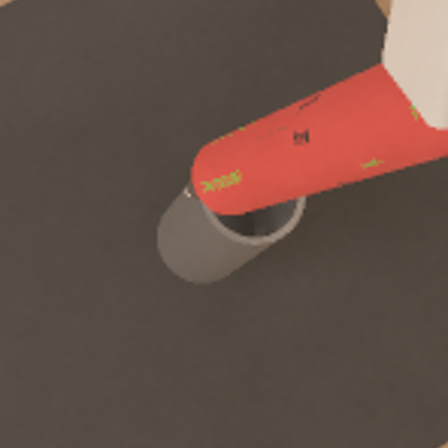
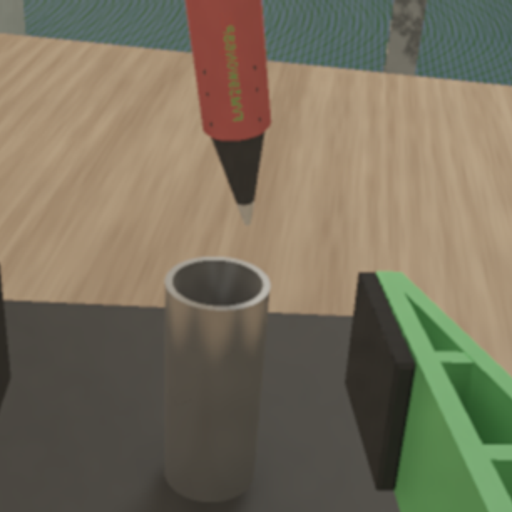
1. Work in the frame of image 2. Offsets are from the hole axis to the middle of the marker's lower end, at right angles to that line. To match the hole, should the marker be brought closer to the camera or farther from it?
Closer
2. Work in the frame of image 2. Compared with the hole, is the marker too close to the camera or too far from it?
Too far
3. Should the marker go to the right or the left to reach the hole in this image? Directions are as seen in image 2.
The left
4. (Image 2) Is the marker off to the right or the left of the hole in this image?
The right
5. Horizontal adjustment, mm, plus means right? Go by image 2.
-5.2 mm
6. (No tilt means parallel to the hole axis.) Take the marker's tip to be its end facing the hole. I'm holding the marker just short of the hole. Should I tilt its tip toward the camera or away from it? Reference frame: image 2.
Toward the camera.
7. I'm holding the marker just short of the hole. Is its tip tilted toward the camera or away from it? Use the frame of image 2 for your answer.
Away from the camera.
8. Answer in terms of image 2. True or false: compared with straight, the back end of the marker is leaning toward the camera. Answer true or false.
true
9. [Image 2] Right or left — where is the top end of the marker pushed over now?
It is pushed over to the left.
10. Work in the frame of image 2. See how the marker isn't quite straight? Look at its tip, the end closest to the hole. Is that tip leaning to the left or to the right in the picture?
Right
